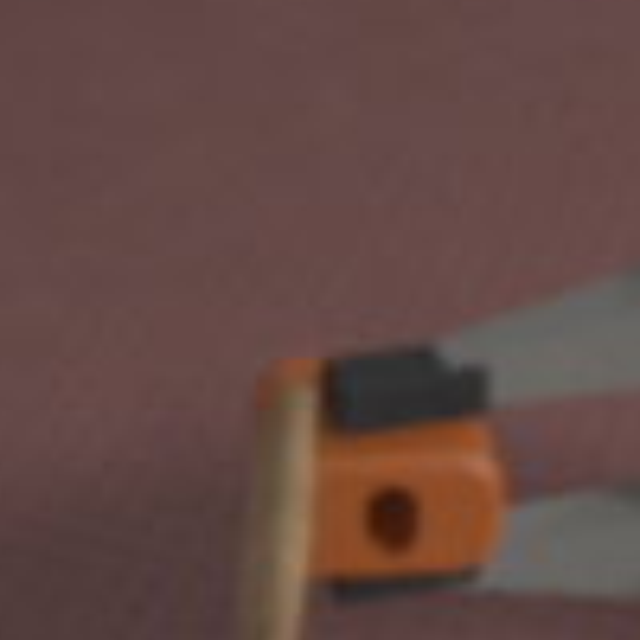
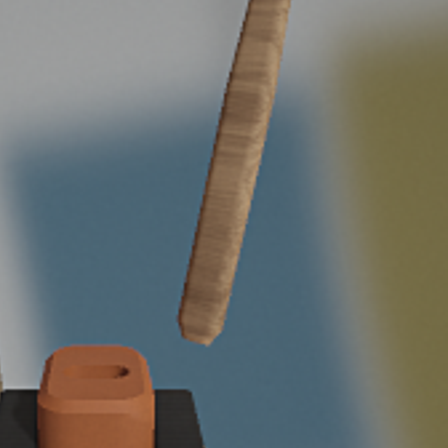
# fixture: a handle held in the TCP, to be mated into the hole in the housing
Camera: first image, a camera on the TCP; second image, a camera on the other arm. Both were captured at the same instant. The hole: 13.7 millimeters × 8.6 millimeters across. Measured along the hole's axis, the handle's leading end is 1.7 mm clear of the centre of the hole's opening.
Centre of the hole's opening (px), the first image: (391, 522)
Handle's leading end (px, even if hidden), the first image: (287, 405)
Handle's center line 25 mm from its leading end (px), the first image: (282, 462)
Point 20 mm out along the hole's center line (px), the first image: (407, 595)
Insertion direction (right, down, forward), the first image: [-0.05, -0.53, 0.85]
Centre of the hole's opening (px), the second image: (96, 371)
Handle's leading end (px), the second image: (195, 341)
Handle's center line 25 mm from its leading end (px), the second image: (219, 232)
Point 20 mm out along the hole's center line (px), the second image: (96, 275)
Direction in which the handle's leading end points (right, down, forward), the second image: [-0.18, 0.97, 0.18]
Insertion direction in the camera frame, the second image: [0.00, 0.96, 0.27]
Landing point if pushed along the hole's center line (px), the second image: (195, 348)
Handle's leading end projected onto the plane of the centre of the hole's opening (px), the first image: (286, 400)

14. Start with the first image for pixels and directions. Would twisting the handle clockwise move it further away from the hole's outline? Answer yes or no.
Yes

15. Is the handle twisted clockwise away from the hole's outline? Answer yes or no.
Yes

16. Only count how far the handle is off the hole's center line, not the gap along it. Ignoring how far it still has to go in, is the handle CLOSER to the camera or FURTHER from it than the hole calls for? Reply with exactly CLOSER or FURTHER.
CLOSER

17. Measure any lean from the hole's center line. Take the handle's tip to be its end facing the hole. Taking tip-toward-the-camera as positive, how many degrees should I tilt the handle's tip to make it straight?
11.4 degrees

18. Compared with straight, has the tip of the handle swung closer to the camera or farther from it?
farther

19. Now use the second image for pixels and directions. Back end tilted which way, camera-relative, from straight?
Away from the camera.

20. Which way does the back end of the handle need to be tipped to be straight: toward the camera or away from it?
The back end needs to be tipped toward the camera.
